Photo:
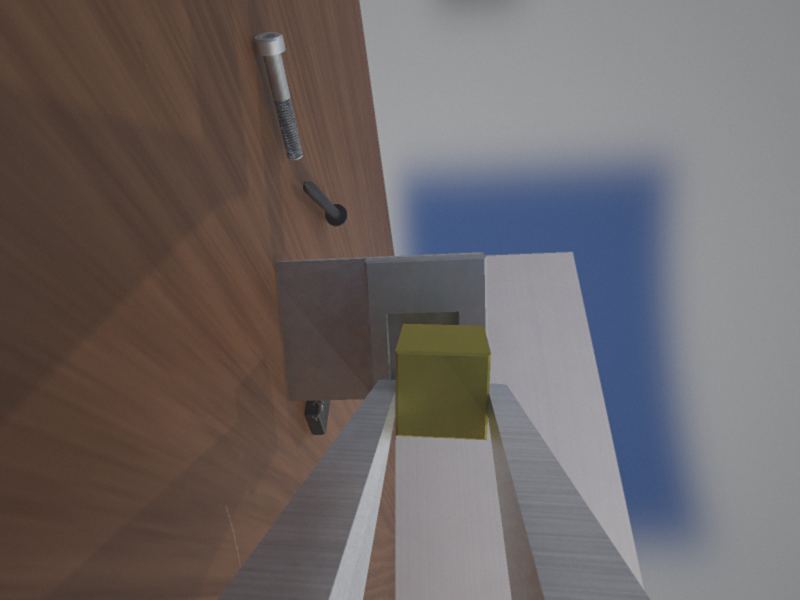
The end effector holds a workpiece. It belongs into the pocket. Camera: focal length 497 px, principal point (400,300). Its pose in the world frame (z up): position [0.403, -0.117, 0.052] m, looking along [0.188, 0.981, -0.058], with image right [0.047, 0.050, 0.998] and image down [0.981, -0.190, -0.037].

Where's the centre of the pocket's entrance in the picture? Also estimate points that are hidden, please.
(423,348)
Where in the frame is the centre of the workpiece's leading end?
(442,361)
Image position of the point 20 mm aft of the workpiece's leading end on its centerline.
(441,389)
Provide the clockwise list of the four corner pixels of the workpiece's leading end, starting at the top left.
(405,325), (481,327), (478,397), (405,394)
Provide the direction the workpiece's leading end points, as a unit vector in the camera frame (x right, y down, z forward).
[0.09, -0.24, 0.97]
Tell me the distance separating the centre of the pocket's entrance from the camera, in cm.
16.8 cm
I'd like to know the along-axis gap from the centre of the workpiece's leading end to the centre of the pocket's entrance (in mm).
18.0 mm
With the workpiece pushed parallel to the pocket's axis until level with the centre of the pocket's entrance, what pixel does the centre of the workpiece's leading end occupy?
(440,345)
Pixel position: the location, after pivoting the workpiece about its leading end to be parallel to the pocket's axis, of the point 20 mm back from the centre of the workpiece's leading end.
(445,385)
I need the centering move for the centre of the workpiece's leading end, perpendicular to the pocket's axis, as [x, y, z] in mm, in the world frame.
[0.9, 0.0, -5.7]
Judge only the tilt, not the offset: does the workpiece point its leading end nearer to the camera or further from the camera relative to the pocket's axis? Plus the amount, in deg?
Nearer, 3°
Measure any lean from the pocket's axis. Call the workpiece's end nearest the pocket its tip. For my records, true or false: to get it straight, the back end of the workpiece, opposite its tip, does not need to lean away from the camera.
True
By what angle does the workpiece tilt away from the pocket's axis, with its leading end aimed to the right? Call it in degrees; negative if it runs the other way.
2
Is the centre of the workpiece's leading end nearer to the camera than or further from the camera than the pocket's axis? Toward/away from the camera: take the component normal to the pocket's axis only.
Nearer
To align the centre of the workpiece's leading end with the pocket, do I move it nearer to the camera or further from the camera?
Further
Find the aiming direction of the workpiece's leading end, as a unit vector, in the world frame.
[-0.05, 1.00, 0.04]
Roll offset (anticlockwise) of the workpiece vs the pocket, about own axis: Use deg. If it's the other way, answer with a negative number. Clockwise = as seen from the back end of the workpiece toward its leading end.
-3
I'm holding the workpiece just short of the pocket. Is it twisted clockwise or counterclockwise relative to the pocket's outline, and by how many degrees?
Clockwise, 3 degrees.
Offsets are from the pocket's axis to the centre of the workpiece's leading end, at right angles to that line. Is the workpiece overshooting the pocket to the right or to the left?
right
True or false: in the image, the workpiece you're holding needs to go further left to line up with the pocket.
True
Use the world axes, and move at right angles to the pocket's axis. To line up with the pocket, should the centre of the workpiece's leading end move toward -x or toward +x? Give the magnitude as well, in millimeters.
+x, 0.9 mm
